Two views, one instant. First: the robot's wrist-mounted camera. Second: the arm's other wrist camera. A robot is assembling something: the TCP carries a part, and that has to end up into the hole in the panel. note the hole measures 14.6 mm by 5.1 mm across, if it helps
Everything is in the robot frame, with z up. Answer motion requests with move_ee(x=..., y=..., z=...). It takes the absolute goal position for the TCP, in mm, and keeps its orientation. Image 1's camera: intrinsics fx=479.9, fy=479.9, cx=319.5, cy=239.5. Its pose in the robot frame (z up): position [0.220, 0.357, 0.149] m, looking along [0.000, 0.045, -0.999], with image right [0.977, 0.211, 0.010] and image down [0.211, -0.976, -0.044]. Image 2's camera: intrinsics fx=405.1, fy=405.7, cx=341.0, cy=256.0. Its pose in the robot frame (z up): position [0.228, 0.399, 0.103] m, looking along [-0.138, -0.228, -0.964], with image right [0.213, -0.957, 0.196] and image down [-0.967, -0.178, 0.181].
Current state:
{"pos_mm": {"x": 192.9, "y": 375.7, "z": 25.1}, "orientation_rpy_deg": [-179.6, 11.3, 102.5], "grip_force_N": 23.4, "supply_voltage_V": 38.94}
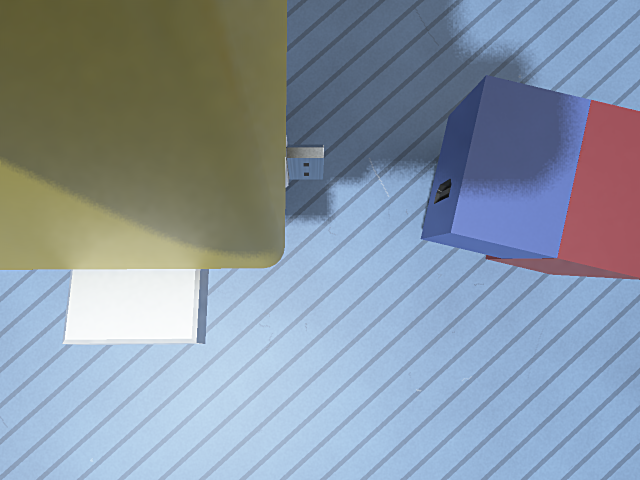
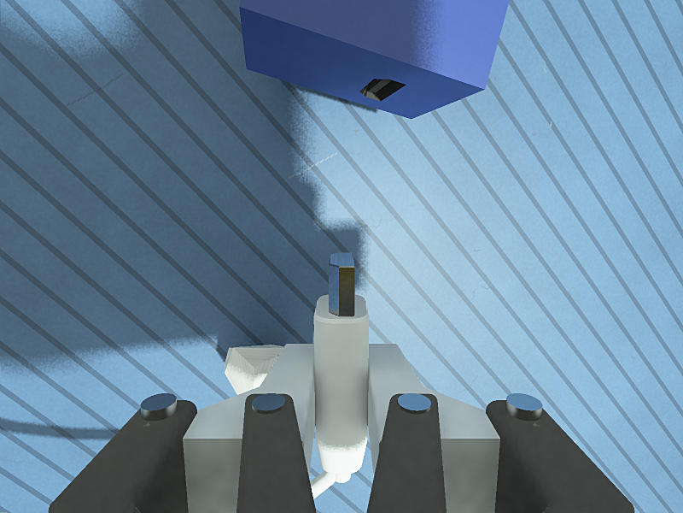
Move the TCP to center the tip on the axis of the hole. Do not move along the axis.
move_ee(x=192.9, y=375.7, z=23.0)
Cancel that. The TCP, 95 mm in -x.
move_ee(x=97.9, y=375.7, z=25.1)
